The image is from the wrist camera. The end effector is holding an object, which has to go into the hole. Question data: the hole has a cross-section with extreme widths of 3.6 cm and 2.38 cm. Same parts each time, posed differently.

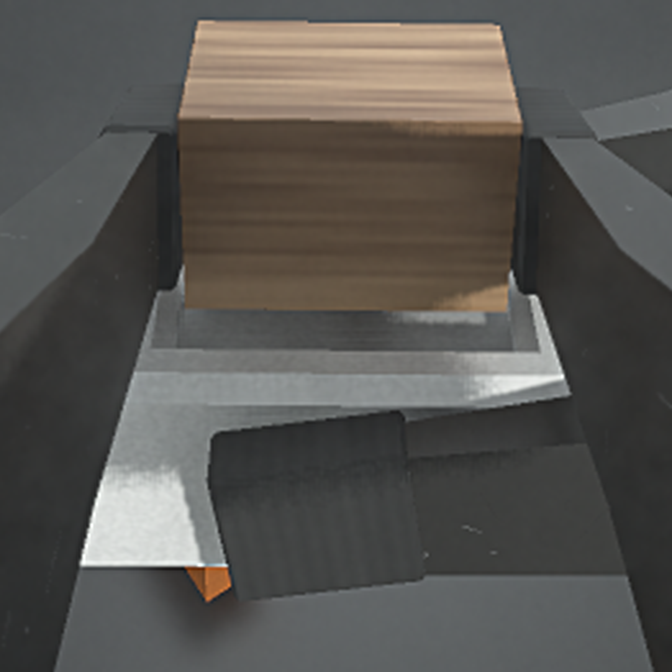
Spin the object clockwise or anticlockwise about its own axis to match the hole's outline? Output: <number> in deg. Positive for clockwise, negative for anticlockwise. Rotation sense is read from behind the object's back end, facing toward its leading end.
0

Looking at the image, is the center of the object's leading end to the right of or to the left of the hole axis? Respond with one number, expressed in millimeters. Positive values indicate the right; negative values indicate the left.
0.0

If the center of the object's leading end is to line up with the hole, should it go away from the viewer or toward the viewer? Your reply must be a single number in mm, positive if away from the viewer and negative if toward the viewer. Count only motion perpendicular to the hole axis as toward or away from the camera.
0.0

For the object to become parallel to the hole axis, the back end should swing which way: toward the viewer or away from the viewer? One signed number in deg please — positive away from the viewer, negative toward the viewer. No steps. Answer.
0

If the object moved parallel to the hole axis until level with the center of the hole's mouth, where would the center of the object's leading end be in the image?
[345, 268]

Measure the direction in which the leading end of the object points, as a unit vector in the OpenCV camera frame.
[-0.02, 0.90, 0.43]

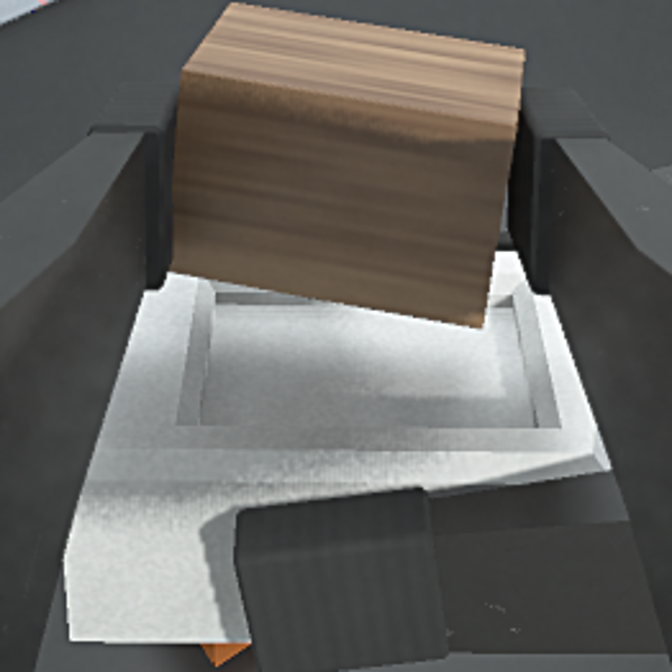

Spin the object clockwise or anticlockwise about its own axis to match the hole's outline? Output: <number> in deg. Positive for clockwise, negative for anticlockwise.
-10

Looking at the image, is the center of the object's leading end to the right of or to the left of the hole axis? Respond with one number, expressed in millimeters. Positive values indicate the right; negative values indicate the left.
-3.4

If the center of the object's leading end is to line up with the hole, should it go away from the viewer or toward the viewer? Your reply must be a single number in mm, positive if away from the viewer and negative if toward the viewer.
-0.8

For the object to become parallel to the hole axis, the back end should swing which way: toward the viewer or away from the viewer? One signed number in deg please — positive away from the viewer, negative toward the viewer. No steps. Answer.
-4

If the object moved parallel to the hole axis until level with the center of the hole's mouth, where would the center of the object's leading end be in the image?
[336, 337]

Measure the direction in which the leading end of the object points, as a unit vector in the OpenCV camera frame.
[-0.11, 0.94, 0.33]
